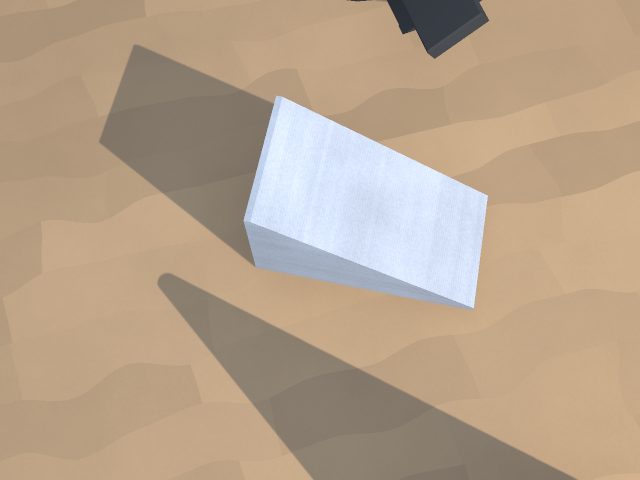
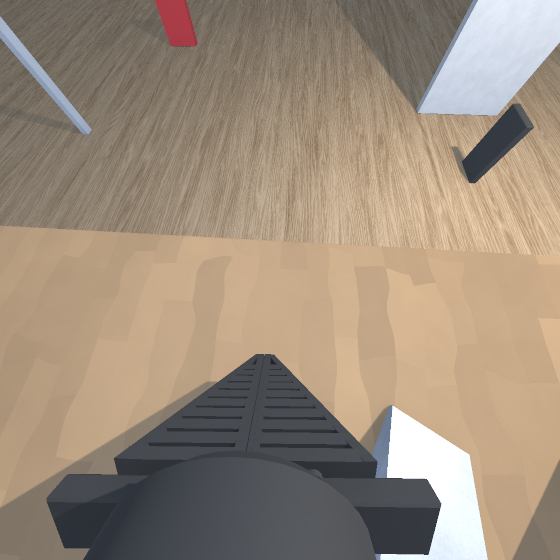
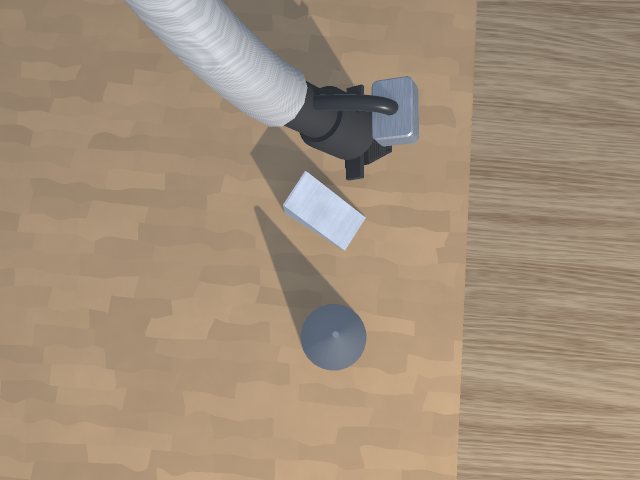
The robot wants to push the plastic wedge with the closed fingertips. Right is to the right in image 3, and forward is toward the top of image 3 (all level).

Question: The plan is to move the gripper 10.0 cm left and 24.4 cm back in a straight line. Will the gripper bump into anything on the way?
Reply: Yes.
